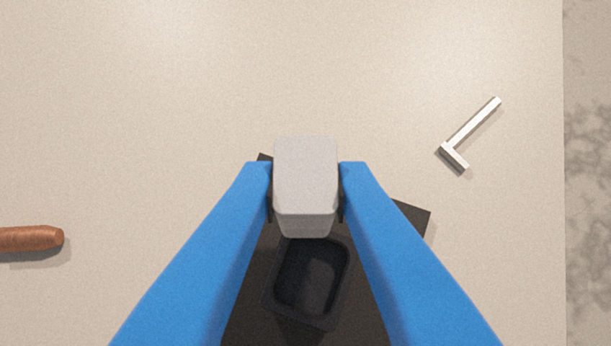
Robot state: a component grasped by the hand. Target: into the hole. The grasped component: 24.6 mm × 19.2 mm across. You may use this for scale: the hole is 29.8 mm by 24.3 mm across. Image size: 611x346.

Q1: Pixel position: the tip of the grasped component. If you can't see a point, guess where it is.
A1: (305, 207)

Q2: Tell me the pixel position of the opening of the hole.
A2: (310, 273)

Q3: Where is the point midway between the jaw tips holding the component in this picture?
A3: (305, 173)

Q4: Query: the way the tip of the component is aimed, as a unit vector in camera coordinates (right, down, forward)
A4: [0.00, 0.29, 0.96]

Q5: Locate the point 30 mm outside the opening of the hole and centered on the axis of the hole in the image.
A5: (309, 272)

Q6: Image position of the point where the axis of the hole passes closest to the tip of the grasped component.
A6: (310, 273)

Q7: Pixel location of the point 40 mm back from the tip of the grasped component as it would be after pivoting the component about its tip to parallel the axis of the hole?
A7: (302, 186)

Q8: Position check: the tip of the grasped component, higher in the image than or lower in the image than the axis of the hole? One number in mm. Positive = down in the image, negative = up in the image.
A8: -26.0

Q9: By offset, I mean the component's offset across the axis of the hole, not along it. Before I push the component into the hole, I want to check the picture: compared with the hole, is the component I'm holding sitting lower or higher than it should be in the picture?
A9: higher

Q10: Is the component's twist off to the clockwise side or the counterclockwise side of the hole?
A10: counterclockwise

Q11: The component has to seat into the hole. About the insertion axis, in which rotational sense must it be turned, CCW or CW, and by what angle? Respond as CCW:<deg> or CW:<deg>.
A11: CW:20

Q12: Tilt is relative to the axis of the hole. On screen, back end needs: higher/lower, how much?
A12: Lower, 3°

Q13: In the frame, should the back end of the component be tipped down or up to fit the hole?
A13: down

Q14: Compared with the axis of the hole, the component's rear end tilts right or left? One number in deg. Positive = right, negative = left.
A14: 1

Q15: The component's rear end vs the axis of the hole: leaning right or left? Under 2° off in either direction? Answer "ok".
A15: ok

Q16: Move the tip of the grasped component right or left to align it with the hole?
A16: Right

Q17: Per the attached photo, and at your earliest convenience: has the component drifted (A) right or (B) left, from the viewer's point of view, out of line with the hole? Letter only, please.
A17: B

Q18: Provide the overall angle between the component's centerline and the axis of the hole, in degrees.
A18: 3°
